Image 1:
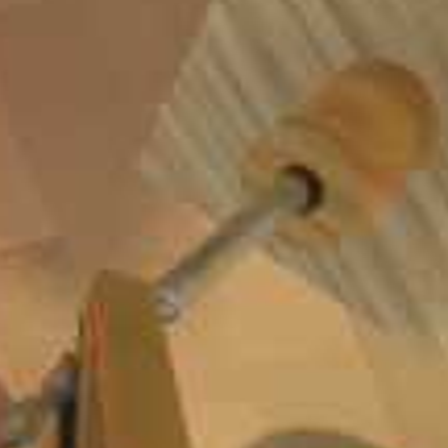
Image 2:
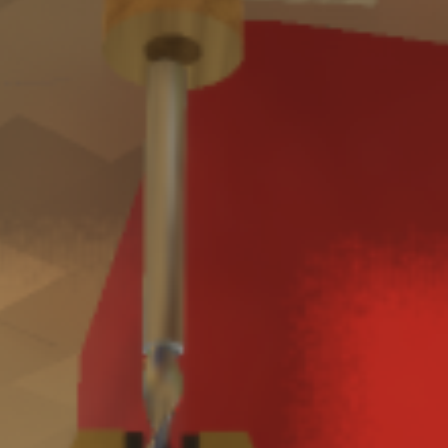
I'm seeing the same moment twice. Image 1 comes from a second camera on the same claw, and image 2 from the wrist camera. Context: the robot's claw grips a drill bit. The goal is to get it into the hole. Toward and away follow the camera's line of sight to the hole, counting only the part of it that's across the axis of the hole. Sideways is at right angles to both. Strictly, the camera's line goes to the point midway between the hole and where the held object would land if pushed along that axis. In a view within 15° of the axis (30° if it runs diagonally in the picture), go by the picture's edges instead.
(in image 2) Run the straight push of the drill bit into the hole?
Yes. It's lined up and straight, so push it straight in.

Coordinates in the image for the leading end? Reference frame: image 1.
(292, 189)

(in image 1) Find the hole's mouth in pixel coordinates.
(299, 189)

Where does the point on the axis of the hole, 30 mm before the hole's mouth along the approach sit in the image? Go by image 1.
(149, 321)

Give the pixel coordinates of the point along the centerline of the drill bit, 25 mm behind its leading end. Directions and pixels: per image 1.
(168, 298)

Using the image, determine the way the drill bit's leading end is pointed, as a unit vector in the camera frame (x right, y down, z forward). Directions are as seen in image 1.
[0.42, -0.45, 0.79]

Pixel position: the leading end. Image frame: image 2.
(166, 67)

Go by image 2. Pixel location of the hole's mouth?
(172, 51)

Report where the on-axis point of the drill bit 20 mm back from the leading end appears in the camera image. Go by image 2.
(164, 278)

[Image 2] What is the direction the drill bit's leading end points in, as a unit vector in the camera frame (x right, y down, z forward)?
[-0.01, -0.94, 0.35]

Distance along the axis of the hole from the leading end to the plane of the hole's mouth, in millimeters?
1 mm

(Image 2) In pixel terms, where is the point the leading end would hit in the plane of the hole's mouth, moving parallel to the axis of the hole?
(166, 52)

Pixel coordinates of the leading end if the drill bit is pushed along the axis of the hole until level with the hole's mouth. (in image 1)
(298, 183)

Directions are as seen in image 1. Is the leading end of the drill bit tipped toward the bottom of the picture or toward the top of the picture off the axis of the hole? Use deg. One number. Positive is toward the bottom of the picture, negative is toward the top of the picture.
0.1
